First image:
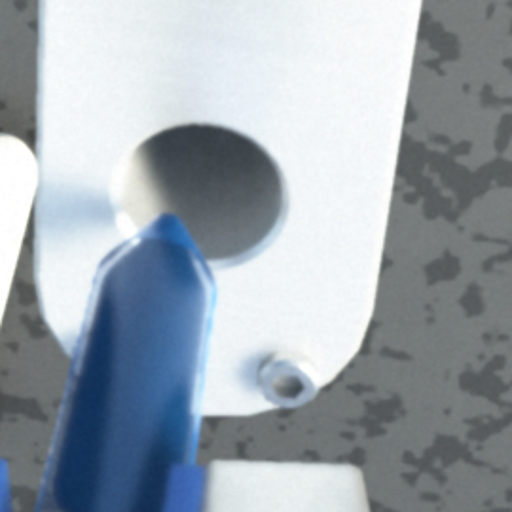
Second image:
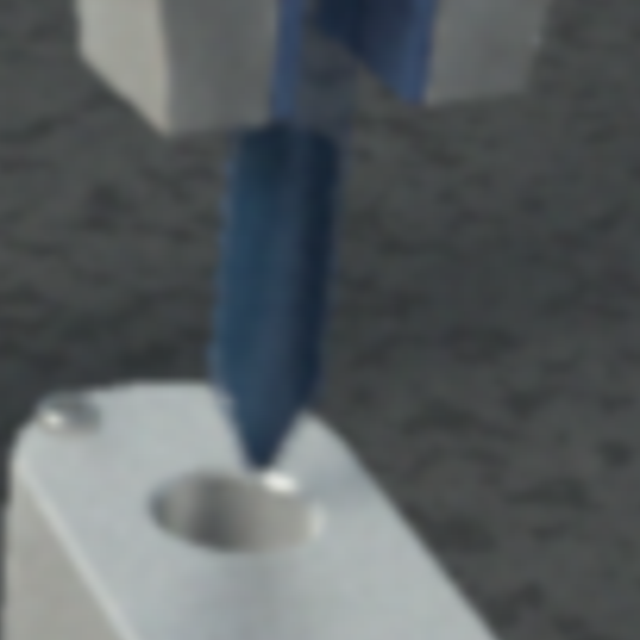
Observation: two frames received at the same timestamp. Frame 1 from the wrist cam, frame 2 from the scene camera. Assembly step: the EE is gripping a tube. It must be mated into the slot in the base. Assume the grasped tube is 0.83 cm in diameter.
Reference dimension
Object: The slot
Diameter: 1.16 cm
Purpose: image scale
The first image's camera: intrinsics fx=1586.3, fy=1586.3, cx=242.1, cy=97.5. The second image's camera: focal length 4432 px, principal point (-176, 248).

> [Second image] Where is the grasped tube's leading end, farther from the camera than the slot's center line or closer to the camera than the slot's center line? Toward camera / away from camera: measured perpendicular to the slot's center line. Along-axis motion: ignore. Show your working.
The second image: leading end at (258, 476), slot at (235, 510)
The first image: leading end at (167, 225), slot at (199, 198)
Let g be the gap along the axis, d the offset away from the second image's camera, and s the offset to the right in the second image
s ≈ 1.4 mm
In the second image it looks 2.6 mm out along the axis: 0.88 g + 0.48 d = 2.6
In the first image it looks 2.2 mm out along the axis: 0.56 g + 0.79 d - 0.26 s = 2.2
Solving: g = 1.9 mm, d = 1.9 mm
Final answer: Farther
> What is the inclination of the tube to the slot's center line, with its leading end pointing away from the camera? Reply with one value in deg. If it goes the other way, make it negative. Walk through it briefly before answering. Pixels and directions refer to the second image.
Leading end at (258, 476)
20 mm back along its center line: (281, 224)
If it were straight, that would be at (281, 224)
The difference has a component of 0.0 px farther from the camera
At about 5.97 px/mm, that's 0.0 / 5.97 = 0.0 mm
Its tail end leans asin(0.0 / 20) = 0° that way
Final answer: 0
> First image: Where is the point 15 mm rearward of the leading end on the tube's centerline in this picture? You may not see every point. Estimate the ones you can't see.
(140, 363)
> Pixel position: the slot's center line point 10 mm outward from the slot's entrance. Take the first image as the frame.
(185, 283)
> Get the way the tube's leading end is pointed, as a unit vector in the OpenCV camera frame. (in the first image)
[0.07, -0.50, 0.86]
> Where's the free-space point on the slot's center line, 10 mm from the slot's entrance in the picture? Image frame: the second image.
(246, 386)
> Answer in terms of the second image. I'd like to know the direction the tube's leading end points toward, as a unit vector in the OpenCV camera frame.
[-0.04, 0.90, 0.43]
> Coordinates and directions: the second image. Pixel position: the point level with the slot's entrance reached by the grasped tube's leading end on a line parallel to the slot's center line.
(256, 499)
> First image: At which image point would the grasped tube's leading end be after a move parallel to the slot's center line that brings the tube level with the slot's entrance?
(170, 209)
